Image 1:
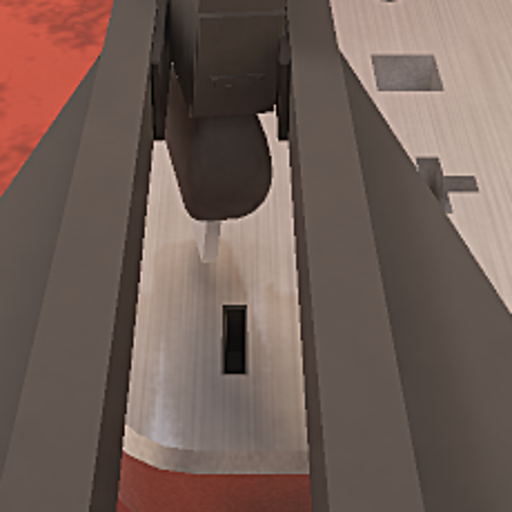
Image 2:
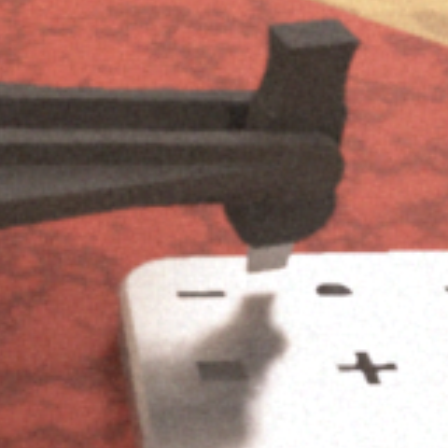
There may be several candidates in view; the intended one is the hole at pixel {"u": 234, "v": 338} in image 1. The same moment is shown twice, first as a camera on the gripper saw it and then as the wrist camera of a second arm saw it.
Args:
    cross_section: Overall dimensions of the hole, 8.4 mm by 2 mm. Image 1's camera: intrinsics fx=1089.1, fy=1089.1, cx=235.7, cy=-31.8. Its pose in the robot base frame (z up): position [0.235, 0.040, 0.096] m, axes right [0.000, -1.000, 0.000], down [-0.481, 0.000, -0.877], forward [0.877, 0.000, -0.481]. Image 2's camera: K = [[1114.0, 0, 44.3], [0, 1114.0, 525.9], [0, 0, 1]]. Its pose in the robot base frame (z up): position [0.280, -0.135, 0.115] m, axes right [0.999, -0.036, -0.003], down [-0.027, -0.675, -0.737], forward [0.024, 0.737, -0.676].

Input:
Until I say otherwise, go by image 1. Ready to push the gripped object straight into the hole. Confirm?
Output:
No. Tilt the gripped object's top 5 degrees left, pivoting on its tip. Turn it 13 degrees clockwise, as seen from its top. Shift the gripped object 3.4 mm right and 12.1 mm to the near side. Then slide it straight in.

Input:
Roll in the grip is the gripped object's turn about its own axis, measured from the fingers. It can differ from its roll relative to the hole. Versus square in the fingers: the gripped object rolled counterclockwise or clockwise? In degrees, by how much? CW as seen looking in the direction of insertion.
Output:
13 degrees counterclockwise
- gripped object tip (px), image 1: [201, 238]
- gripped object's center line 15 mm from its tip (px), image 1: [212, 126]
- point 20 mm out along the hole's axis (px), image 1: [234, 185]
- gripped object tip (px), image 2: [265, 270]
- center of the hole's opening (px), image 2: [201, 294]
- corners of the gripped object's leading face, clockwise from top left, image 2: [244, 270], [283, 265], [287, 269], [248, 275]
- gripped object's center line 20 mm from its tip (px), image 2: [286, 170]
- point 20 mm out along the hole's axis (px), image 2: [212, 189]
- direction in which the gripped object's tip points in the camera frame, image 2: [-0.02, 0.67, 0.74]
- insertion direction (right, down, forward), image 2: [0.00, 0.74, 0.68]
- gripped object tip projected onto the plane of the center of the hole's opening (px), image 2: [264, 282]
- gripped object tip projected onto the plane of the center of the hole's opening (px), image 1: [202, 254]

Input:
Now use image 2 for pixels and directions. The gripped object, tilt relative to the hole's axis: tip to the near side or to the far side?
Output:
far side

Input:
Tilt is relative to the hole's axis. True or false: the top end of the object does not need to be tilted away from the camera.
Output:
False

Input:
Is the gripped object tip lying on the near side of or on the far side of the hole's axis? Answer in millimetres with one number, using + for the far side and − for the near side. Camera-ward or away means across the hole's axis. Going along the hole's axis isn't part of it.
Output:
6.2
